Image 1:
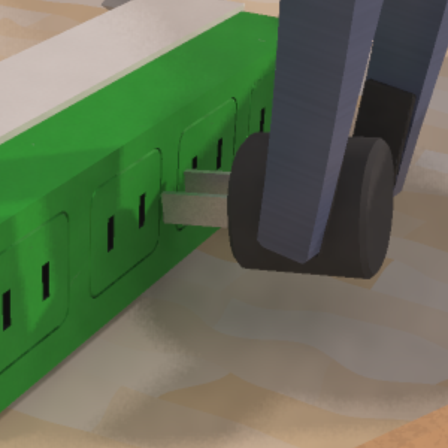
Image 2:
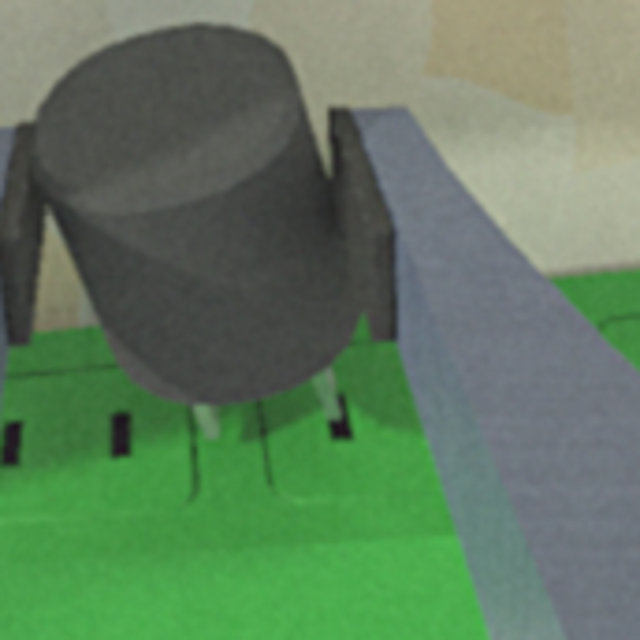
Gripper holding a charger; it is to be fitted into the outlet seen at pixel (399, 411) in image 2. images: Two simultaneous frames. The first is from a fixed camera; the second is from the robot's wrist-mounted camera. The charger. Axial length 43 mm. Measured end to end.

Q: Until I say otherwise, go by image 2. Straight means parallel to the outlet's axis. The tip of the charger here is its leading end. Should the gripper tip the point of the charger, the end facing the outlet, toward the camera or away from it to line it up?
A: Toward the camera
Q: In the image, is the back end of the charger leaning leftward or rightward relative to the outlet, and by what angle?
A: Leftward, 6°
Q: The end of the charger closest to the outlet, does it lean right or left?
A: It leans right.
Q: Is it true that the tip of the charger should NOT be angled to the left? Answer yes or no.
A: no
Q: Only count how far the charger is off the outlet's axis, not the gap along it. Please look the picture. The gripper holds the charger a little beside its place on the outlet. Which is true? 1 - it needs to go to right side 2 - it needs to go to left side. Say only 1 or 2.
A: 1
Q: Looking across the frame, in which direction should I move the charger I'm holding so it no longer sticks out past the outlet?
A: To the right.
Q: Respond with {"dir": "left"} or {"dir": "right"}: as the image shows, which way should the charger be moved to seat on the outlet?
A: {"dir": "right"}
